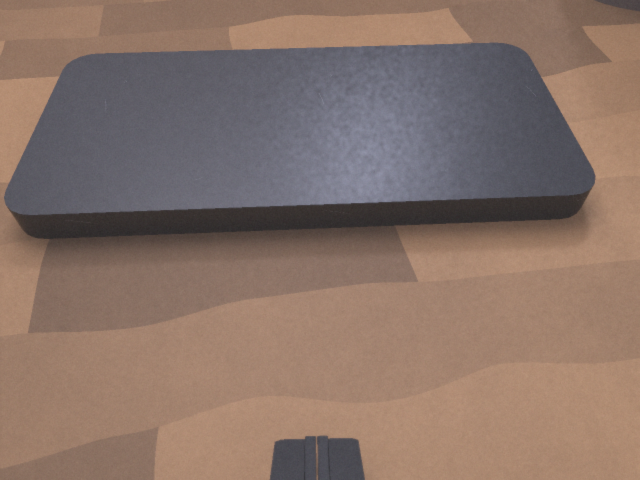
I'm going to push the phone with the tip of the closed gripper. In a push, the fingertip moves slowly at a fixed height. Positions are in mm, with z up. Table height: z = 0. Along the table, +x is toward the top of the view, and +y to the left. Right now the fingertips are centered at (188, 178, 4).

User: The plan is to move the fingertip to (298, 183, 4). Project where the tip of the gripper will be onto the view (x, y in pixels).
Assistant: (301, 90)

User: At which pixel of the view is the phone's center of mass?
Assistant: (302, 127)

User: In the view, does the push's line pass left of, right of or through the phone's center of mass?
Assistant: Through it

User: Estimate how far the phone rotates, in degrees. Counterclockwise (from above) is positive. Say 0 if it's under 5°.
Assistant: 0

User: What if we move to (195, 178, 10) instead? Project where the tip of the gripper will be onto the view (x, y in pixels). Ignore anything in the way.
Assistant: (316, 403)
